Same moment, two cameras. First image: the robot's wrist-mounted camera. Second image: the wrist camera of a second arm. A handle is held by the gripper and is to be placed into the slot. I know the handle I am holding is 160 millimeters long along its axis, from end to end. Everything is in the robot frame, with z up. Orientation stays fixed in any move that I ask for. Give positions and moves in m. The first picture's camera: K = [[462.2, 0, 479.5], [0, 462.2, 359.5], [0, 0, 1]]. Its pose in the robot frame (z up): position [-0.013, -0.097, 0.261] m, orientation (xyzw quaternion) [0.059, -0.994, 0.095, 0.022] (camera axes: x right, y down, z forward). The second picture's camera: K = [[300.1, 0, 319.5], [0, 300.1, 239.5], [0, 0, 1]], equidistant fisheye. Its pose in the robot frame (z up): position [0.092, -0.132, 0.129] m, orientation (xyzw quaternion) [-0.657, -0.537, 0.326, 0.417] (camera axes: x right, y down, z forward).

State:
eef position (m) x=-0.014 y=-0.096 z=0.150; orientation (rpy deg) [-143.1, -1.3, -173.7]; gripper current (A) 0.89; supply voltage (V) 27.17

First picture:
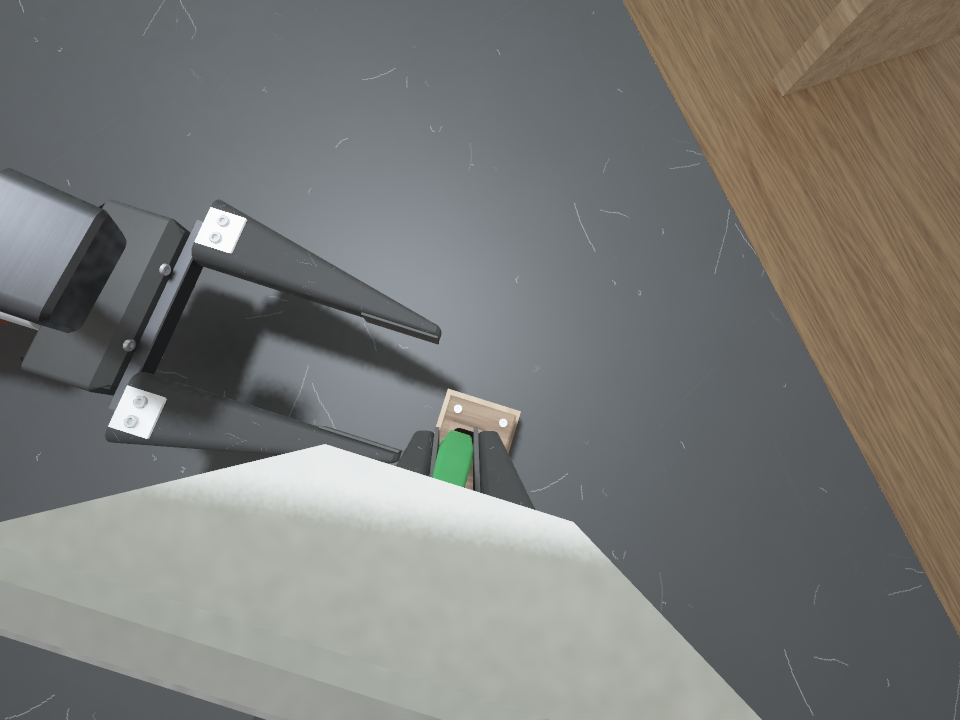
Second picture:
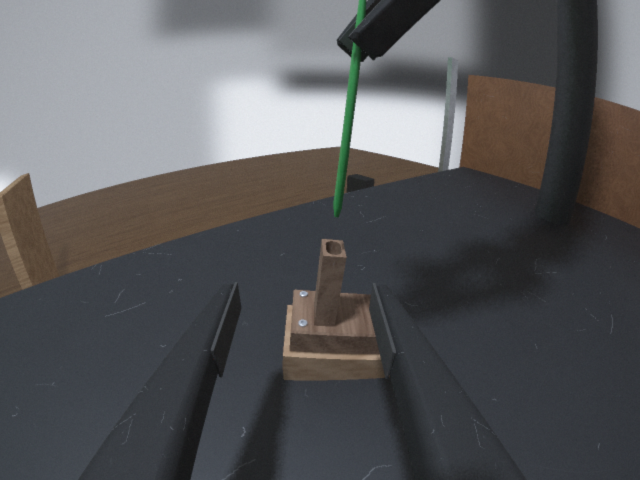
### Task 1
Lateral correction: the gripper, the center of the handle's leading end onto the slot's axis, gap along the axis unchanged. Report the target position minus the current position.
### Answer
x=-0.002 y=0.002 z=0.000
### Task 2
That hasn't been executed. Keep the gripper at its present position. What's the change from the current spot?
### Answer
x=0.000 y=0.000 z=0.000
